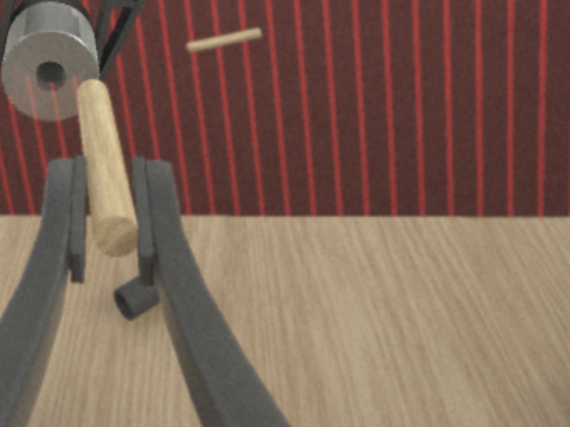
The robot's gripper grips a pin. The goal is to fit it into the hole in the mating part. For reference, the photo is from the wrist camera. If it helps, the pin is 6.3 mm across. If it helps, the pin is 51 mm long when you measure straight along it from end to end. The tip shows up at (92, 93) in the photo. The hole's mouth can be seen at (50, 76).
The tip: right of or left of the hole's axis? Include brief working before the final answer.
Tip at (92, 93), hole at (50, 76)
Gap along the axis ≈ 2.9 mm
Pushed straight in, it lands at (91, 88)
Its miss has a component of 40.9 px right
Scale that way ≈ 4.77 px/mm
Offset = 40.9 / 4.77 = 8.6 mm
Answer: right
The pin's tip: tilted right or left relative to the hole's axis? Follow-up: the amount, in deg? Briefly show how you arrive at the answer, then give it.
Tip at (92, 93)
50 mm back along its center line: (115, 232)
If it were straight, that would be at (110, 245)
The difference has a component of 6.2 px right
At about 7.28 px/mm, that's 6.2 / 7.28 = 0.9 mm
Its rear end leans asin(0.9 / 50) = 1° that way, so its tip points left
Answer: 1° left
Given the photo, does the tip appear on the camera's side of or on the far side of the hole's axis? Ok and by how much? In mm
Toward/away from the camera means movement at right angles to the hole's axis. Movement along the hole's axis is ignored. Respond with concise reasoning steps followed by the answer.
Tip at (92, 93), hole at (50, 76)
Gap along the axis ≈ 2.9 mm
Pushed straight in, it lands at (91, 88)
Its miss has a component of 12.9 px away from the camera
Scale that way ≈ 4.44 px/mm
Offset = 12.9 / 4.44 = 2.9 mm
Answer: 2.9 mm to the far side
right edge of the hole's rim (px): (66, 76)
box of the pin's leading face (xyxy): [77, 79, 107, 108]
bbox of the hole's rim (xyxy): [34, 61, 66, 91]
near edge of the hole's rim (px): (49, 61)
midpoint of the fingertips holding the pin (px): (109, 170)
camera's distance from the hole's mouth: 15.4 cm
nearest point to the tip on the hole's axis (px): (50, 82)
